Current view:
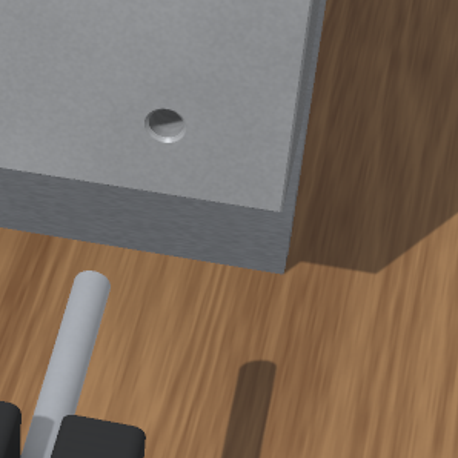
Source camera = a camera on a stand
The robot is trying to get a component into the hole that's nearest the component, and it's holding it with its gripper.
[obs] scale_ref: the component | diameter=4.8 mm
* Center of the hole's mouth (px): [165, 125]
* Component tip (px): [92, 283]
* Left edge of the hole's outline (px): [148, 120]
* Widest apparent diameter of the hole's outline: 35 px
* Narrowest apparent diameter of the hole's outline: 27 px
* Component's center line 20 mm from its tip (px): [61, 390]
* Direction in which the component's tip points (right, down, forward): [0.27, -0.68, 0.68]
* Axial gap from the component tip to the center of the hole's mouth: 34.9 mm
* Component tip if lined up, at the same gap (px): [116, 287]
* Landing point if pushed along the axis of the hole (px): [143, 122]
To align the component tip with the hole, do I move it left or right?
Right
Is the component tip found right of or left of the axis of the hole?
Left
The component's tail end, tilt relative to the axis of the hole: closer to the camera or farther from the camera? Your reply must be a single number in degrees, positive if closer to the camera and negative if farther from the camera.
0
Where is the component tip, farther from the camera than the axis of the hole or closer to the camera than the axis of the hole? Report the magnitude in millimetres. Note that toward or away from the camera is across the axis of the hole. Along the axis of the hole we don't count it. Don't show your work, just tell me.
0.5 mm farther
